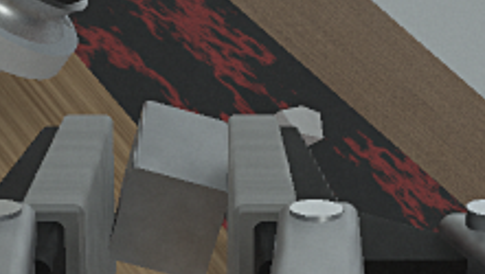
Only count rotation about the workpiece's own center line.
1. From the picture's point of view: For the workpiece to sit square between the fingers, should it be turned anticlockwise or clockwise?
anticlockwise
